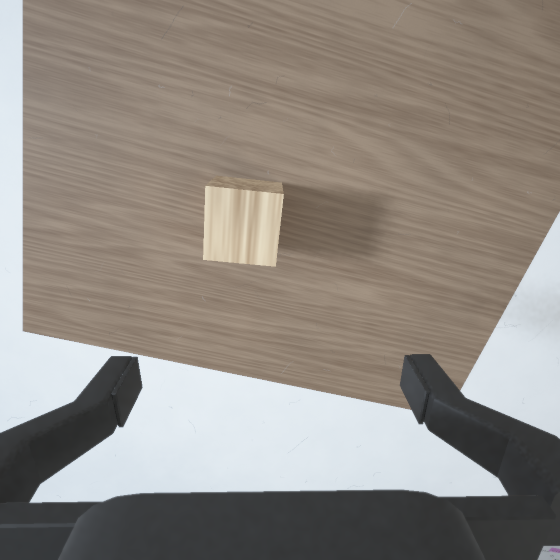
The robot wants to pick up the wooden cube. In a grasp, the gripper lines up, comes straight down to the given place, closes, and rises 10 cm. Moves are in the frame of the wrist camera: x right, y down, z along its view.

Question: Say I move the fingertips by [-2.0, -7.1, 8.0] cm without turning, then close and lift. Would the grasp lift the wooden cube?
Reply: Yes.

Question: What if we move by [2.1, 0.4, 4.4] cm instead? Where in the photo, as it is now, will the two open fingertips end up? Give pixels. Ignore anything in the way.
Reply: [213, 357] and [414, 356]

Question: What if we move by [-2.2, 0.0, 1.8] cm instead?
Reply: [105, 361] and [339, 360]
